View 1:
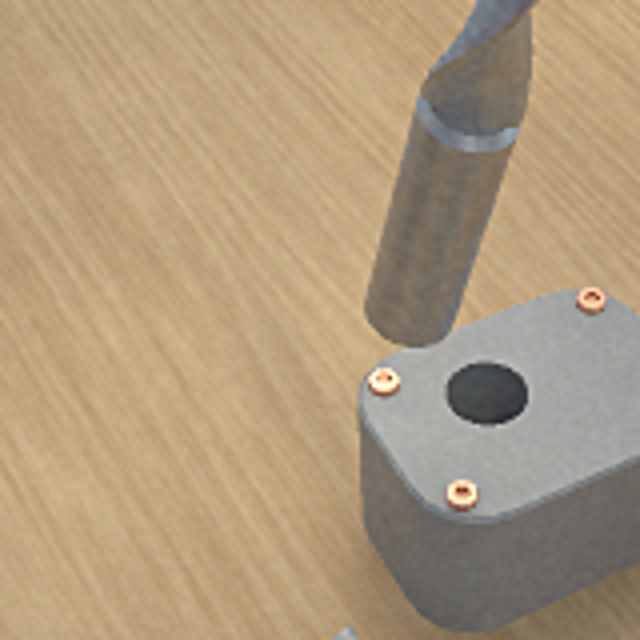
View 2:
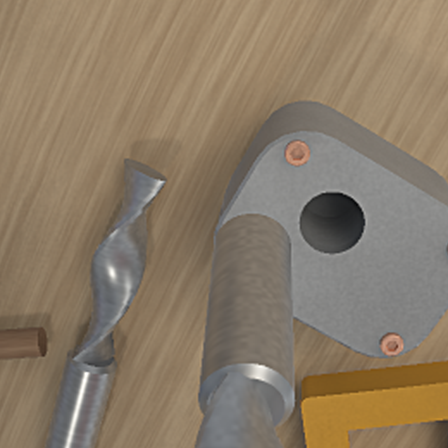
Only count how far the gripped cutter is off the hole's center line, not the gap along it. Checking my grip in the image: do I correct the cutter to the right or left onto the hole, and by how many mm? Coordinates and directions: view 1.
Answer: Right, 11.0 mm
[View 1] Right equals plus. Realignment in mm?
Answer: 11.0 mm
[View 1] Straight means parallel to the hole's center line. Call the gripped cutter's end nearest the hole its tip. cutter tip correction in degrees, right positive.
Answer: 11
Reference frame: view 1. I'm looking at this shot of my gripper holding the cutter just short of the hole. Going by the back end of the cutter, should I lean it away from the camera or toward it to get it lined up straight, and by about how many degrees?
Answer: Away from the camera, 4°
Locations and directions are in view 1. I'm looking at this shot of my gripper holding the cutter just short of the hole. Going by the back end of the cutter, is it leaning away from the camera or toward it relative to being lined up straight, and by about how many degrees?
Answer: Toward the camera, 4°
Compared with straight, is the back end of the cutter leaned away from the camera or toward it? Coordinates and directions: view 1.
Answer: Toward the camera
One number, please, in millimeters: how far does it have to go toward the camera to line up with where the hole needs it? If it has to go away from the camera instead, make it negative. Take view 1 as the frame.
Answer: -8.8 mm
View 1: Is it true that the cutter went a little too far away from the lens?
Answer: No
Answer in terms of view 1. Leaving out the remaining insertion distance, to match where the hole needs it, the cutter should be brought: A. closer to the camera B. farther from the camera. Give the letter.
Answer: B
